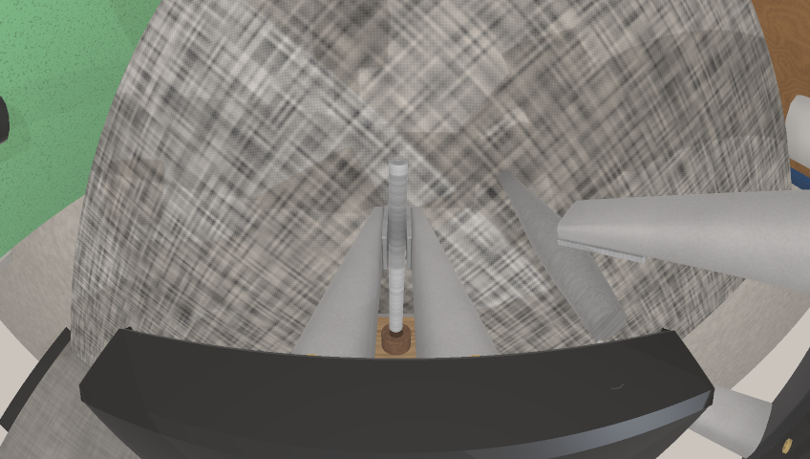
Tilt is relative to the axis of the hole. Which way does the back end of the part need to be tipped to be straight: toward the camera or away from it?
The back end needs to be tipped away from the camera.
